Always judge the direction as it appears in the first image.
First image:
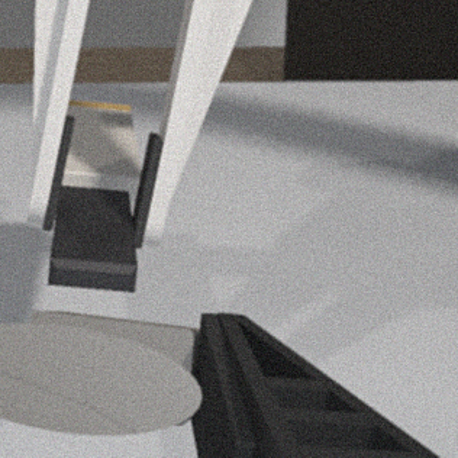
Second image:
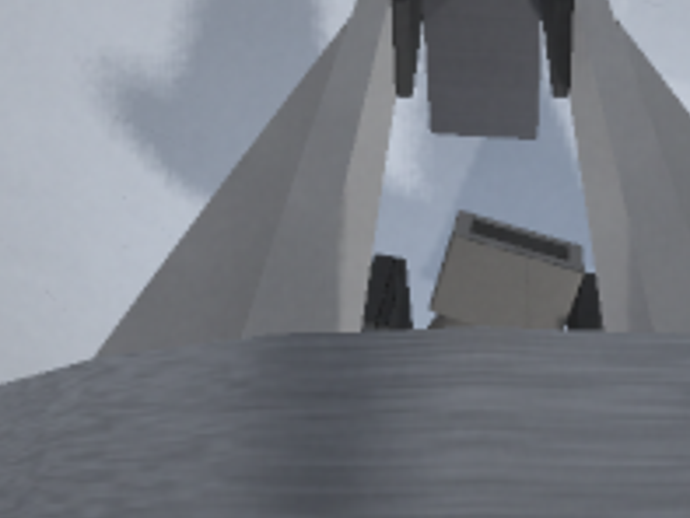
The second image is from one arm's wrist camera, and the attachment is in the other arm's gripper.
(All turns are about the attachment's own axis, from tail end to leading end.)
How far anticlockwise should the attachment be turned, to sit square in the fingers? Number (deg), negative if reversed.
3

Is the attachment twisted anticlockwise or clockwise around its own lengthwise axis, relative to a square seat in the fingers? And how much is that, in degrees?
clockwise, 3°
